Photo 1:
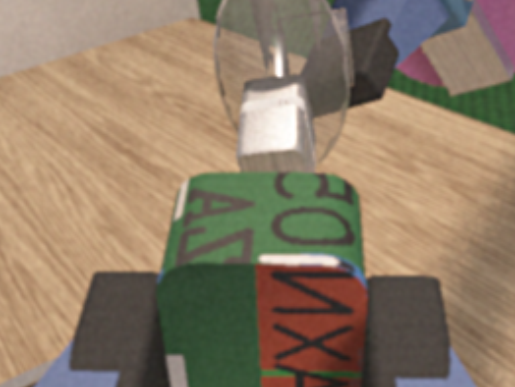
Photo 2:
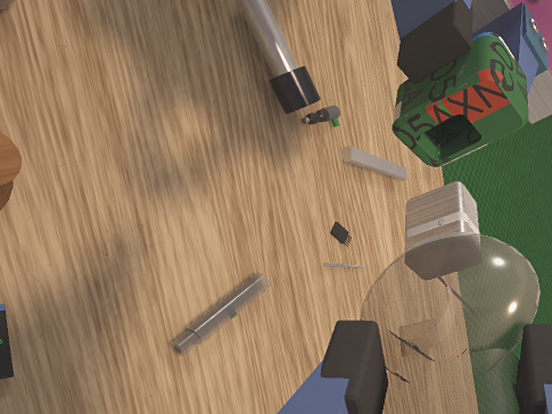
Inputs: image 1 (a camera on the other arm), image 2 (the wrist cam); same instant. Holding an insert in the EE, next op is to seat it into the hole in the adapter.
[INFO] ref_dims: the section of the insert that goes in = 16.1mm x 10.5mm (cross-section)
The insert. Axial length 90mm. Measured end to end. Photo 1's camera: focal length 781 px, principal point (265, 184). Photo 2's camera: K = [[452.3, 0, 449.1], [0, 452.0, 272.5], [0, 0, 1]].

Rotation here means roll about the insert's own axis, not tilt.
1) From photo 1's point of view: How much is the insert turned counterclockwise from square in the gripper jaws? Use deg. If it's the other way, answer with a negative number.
-24

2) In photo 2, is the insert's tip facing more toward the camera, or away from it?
Away

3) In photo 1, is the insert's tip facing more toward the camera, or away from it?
Toward

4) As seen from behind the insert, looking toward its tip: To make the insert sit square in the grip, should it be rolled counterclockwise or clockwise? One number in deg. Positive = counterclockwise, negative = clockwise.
-24
